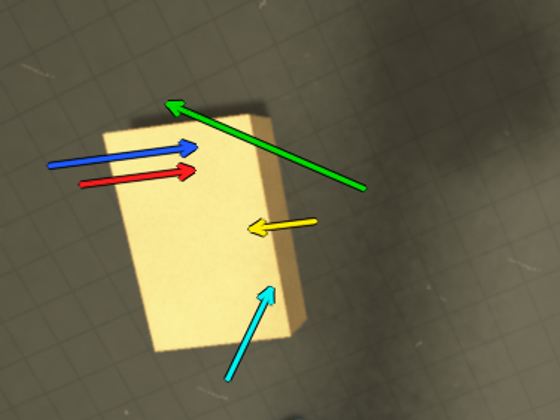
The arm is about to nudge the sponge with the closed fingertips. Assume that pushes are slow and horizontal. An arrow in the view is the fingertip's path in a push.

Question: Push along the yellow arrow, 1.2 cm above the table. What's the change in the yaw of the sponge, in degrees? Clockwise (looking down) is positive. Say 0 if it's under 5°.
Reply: 0
